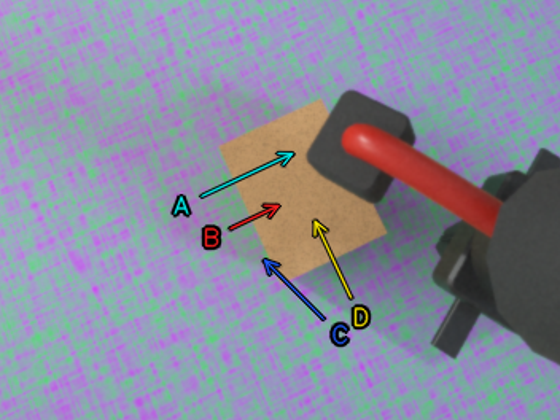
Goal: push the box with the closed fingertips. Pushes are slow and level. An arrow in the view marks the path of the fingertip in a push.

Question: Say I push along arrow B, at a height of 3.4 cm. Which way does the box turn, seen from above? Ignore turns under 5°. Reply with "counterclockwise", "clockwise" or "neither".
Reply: neither
